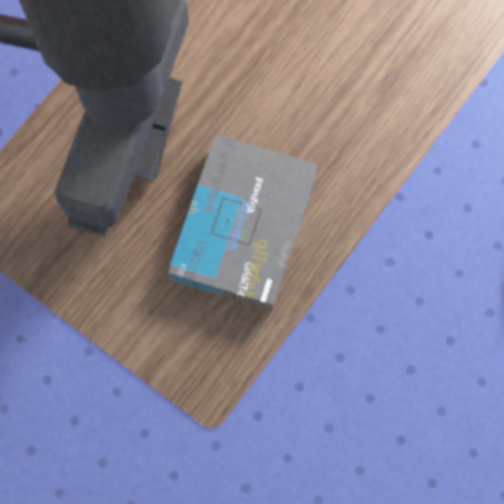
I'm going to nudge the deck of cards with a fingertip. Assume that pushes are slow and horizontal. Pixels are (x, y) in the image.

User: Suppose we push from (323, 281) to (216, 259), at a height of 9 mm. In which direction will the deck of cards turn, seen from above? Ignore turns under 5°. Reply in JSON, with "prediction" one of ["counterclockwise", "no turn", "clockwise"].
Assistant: {"prediction": "clockwise"}
